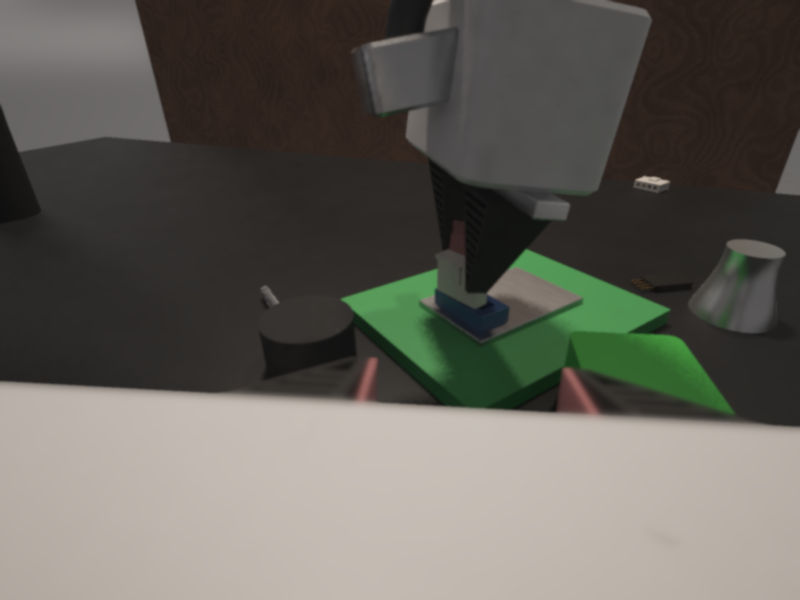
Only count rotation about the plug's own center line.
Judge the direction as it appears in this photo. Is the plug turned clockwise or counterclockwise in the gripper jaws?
Counterclockwise
